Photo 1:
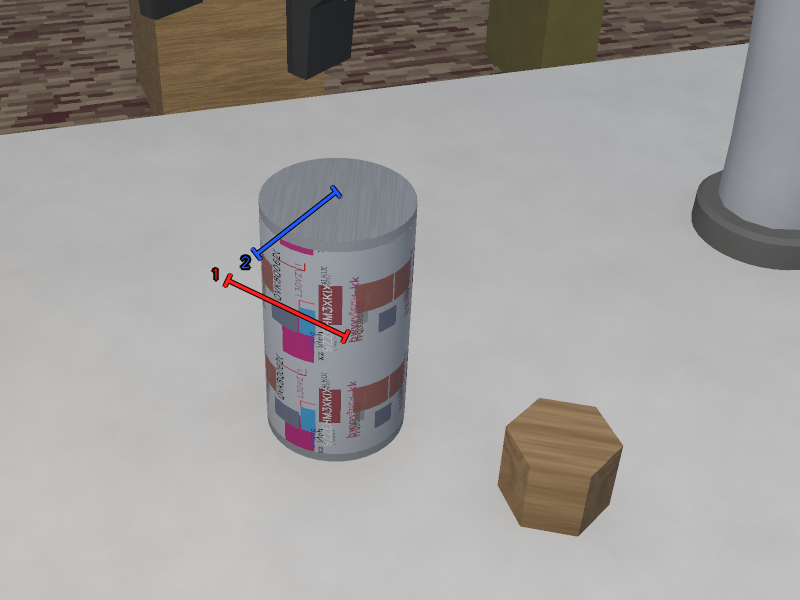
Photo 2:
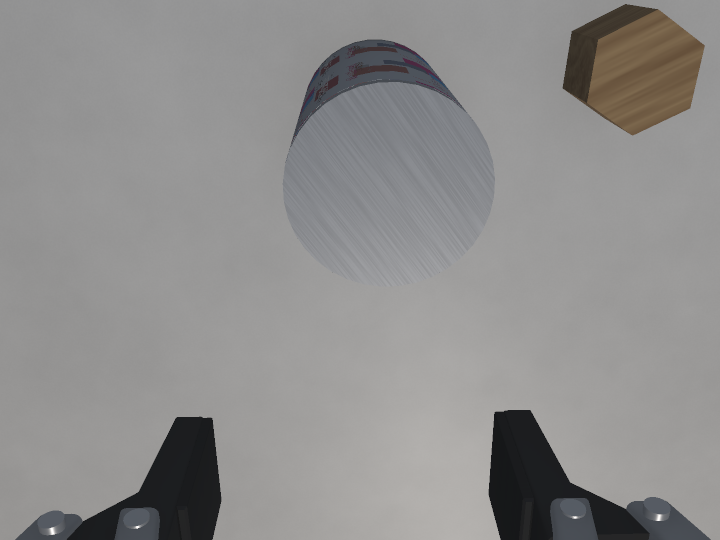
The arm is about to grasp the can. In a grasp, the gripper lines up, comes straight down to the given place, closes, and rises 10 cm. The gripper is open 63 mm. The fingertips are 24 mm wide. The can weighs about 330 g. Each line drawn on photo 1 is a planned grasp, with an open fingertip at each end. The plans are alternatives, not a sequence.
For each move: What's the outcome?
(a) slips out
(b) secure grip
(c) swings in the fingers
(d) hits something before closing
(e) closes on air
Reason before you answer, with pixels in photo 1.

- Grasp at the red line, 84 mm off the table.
Open fingertips: (227, 280) and (345, 336)
Way in: clear.
The fingers overlap it by 38 mm from their tips.
They meet a corner or a slope.
That's too steep for friction to hold.
Answer: a

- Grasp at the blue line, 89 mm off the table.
Open fingertips: (256, 254) and (336, 191)
Way in: a finger hits the can at (273, 201).
Answer: d
